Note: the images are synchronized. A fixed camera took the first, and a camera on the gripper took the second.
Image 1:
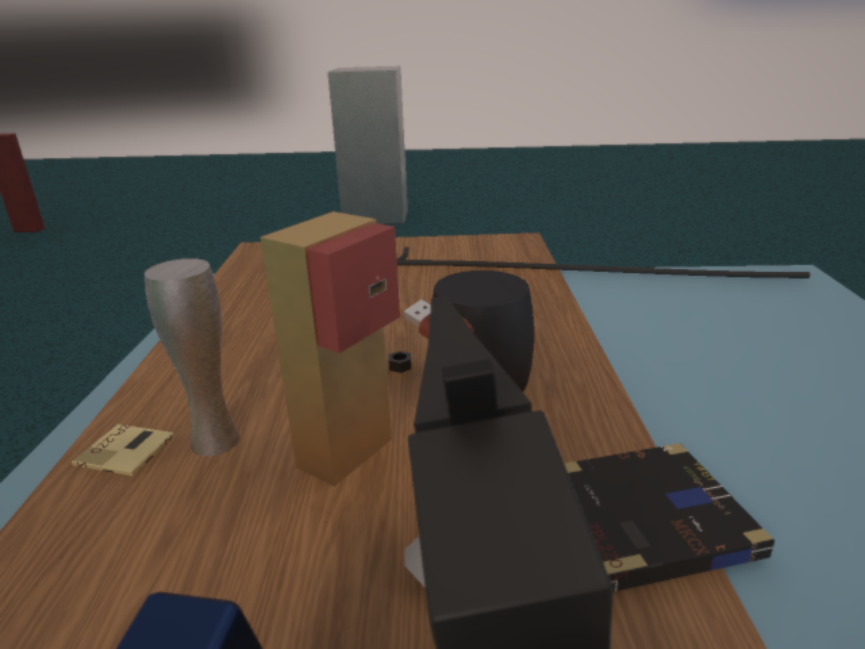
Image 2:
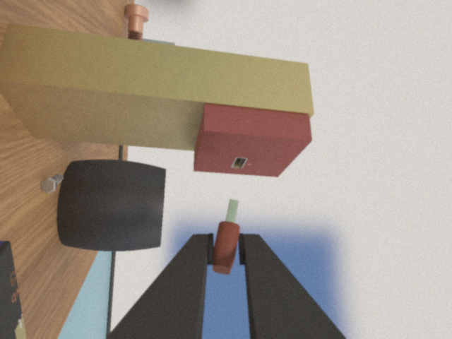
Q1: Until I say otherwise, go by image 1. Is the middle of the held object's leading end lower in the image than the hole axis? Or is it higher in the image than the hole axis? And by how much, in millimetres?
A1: Lower, 5.5 mm
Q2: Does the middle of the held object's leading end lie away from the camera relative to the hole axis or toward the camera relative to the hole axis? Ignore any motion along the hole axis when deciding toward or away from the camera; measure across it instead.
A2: Toward
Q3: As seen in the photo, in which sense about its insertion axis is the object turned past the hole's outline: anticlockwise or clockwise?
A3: anticlockwise
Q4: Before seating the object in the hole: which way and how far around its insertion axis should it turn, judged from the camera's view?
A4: clockwise 10.8°
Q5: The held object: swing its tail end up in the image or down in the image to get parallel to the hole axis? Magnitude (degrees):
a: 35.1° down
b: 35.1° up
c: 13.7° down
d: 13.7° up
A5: d
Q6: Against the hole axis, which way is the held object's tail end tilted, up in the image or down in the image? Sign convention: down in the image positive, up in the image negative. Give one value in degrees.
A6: +13.7
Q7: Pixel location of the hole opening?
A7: [377, 287]
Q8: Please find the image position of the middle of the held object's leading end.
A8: [412, 308]
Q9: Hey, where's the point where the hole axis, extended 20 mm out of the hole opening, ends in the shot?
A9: [410, 296]
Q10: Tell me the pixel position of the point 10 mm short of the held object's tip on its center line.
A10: [428, 317]
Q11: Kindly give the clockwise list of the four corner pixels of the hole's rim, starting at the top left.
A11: [369, 287], [385, 278], [386, 288], [369, 297]
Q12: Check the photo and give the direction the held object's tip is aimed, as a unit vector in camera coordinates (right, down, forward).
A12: [-0.74, -0.45, 0.50]
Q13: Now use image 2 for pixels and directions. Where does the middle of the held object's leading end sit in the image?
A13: [234, 205]
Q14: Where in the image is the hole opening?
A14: [239, 163]
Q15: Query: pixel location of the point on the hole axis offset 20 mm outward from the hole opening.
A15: [239, 199]
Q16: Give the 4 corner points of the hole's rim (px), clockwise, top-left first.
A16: [236, 157], [246, 158], [241, 167], [231, 167]
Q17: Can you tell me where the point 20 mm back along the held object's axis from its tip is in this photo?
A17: [226, 244]
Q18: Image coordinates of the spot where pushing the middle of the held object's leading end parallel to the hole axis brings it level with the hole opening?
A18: [233, 159]
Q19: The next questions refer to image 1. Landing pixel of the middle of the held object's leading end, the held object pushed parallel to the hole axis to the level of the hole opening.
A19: [372, 298]
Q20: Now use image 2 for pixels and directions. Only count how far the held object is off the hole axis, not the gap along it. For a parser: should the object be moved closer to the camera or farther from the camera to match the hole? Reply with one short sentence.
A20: It should be moved farther from the camera.
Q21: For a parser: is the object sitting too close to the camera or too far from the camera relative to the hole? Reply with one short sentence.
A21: It is too close to the camera.
